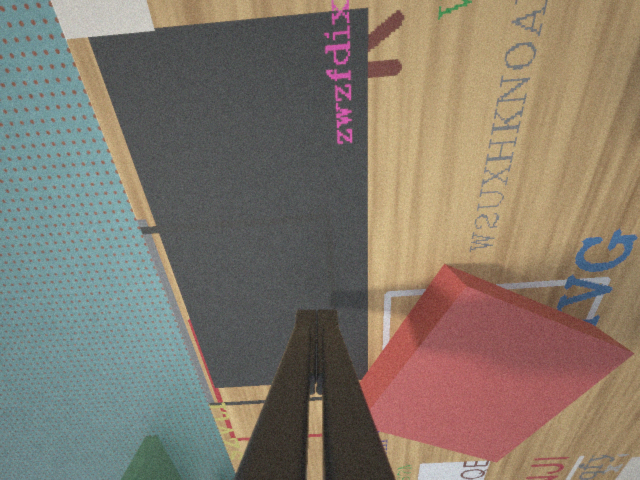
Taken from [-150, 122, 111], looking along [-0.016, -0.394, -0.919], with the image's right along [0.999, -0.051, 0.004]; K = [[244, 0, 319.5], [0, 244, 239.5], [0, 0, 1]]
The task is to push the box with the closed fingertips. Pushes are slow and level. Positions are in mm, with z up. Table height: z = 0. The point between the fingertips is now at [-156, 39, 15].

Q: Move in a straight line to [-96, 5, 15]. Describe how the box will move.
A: It slides along with almost no turn.

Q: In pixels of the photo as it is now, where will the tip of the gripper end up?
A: [428, 363]

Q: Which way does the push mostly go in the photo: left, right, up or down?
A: right

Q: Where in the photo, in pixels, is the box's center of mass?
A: [473, 375]

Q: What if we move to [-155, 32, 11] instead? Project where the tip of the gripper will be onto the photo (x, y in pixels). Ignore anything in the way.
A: [319, 324]

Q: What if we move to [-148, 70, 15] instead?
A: [330, 262]
